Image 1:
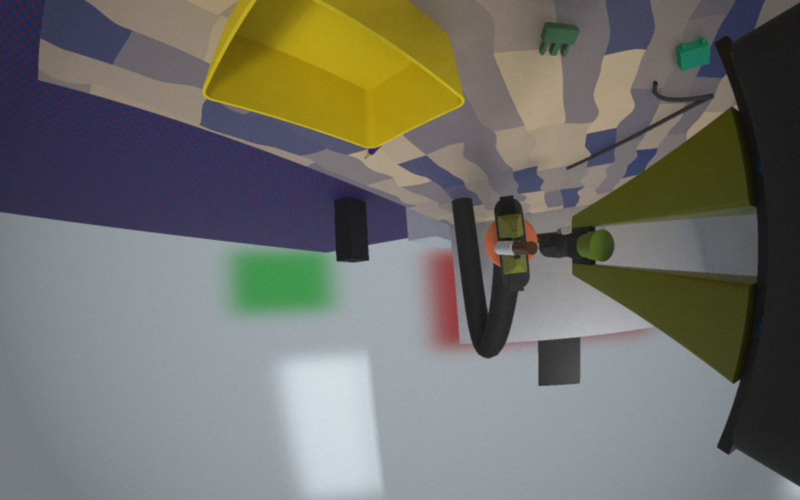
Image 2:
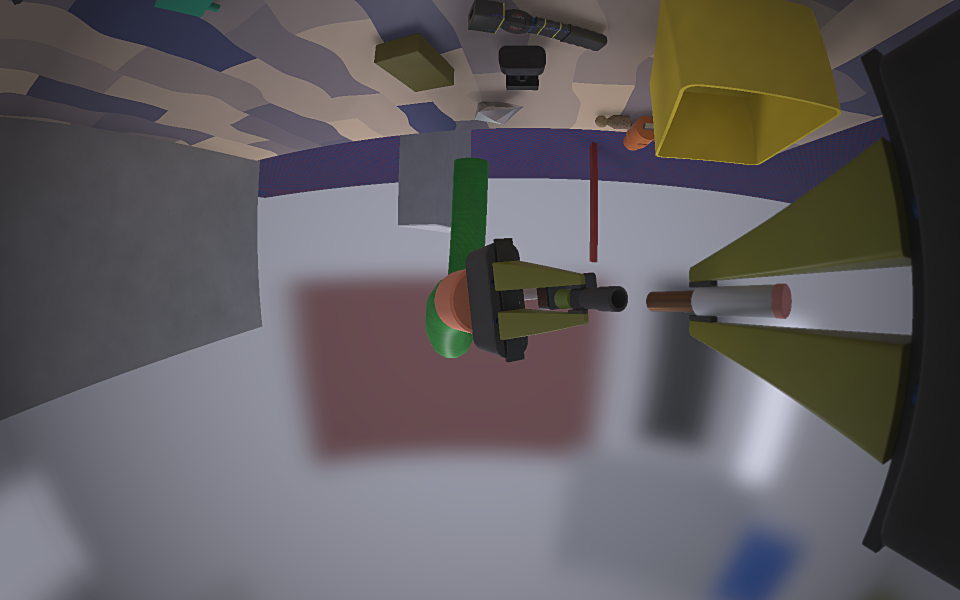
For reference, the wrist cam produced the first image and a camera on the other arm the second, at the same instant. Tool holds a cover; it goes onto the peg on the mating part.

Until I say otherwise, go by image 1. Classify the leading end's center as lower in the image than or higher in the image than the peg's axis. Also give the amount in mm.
Higher, 1.4 mm

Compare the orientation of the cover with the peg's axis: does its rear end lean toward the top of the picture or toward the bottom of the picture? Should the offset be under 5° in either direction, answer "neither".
neither

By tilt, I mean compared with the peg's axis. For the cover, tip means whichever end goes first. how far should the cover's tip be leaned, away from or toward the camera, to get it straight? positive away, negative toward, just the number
-4.1°

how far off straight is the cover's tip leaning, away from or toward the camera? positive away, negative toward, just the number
+4.1°

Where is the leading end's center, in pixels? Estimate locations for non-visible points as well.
(548, 246)

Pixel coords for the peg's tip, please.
(531, 248)

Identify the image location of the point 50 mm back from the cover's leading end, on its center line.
(590, 245)

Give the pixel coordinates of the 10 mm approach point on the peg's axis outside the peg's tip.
(538, 248)

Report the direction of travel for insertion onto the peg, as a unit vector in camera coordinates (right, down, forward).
[-0.01, -0.01, 1.00]

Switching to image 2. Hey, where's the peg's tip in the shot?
(652, 301)

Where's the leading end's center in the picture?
(618, 298)

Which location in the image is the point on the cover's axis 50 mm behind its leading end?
(571, 298)

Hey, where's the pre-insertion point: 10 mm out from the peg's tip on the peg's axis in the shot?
(638, 301)

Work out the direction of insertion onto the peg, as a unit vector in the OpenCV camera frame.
[0.35, 0.00, -0.94]

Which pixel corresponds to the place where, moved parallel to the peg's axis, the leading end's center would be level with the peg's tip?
(652, 298)

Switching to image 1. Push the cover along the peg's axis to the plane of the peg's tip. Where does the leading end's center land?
(531, 246)

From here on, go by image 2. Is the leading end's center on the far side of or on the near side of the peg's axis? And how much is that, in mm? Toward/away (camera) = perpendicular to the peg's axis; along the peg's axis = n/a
Near side, 0.1 mm

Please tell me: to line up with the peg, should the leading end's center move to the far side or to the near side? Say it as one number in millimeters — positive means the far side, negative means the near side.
0.1
